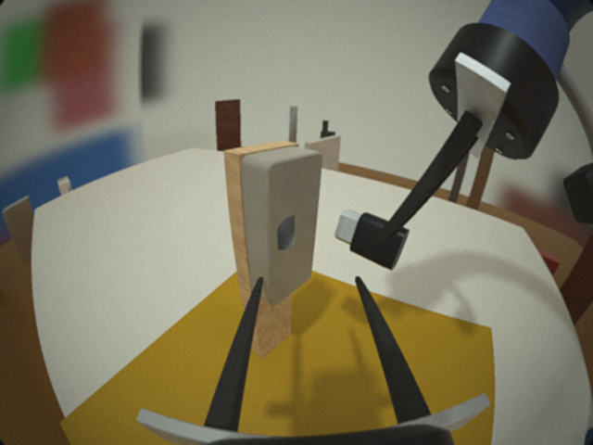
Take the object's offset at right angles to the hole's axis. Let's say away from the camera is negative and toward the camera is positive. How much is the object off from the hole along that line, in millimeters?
-40 mm

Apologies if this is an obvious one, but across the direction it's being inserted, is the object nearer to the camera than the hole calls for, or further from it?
further

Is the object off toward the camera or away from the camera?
away from the camera

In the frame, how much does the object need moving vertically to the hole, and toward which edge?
21 mm, toward the bottom edge

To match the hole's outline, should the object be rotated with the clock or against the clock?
against
